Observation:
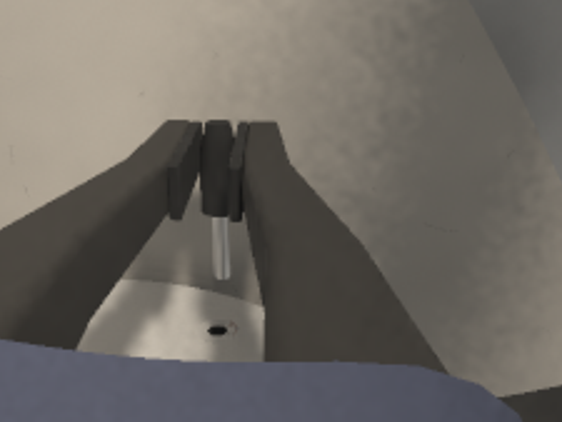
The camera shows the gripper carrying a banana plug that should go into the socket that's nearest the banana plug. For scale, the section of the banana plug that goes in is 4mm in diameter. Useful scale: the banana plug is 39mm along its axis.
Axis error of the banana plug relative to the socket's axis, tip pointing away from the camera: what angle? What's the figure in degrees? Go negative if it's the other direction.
-0.2
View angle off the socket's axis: 54.7°
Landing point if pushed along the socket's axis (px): (223, 312)
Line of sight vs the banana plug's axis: 60.4°
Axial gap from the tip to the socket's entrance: 10.3 mm

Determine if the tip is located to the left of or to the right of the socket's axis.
Right

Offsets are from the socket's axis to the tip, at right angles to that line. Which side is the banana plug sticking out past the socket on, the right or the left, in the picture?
right

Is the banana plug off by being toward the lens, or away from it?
Away from the lens, 8.1 mm.

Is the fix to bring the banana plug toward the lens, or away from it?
Toward the lens, 8.1 mm.
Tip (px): (222, 277)
